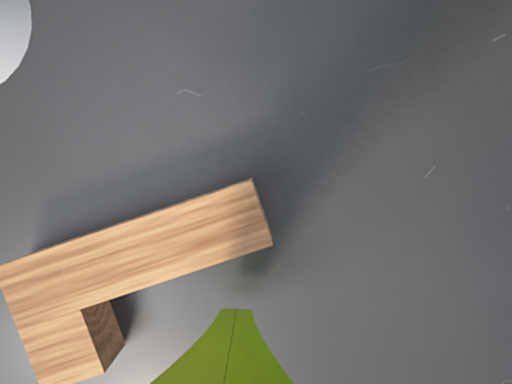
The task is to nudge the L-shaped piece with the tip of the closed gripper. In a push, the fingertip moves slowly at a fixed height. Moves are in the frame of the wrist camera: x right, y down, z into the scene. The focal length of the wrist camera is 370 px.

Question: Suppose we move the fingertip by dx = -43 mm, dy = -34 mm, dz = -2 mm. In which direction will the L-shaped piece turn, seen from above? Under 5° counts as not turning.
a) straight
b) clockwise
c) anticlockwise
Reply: c

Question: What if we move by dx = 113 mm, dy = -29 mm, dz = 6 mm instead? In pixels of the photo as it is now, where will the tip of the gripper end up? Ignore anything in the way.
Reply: (500, 242)

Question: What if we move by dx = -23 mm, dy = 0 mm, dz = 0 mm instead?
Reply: (180, 313)

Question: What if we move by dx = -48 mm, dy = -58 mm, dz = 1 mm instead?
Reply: (122, 174)

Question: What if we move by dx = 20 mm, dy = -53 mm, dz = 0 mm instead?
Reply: (286, 184)

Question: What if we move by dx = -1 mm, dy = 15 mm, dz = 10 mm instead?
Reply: (235, 340)

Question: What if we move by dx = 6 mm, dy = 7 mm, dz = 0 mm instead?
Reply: (250, 329)
